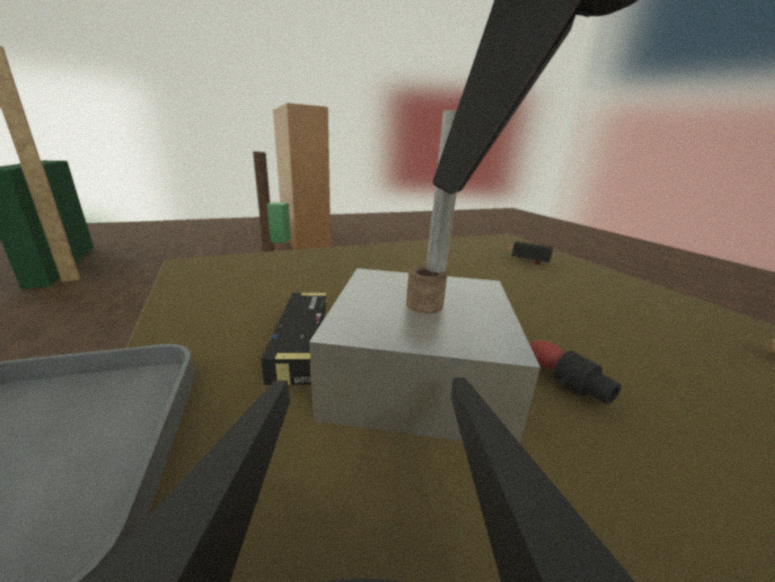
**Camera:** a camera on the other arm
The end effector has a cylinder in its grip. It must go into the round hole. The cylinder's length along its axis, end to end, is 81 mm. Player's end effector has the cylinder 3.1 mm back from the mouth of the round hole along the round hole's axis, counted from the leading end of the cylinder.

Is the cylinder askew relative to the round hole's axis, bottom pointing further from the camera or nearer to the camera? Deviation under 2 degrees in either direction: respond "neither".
Further

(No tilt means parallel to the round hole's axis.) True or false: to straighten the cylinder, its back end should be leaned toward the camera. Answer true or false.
false

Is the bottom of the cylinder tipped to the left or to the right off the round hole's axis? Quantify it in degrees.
1 degree left

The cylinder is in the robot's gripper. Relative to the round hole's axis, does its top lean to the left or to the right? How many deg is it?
1 degree right

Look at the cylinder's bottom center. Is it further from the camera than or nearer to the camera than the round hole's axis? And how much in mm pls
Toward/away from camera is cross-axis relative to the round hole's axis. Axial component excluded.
1 mm nearer
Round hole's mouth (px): (427, 271)
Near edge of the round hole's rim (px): (427, 275)
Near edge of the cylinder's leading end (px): (435, 272)
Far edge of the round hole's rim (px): (428, 268)
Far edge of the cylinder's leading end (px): (436, 263)
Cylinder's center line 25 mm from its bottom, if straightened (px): (440, 224)
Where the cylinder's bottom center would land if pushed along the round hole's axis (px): (435, 272)
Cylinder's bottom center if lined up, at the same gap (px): (428, 266)
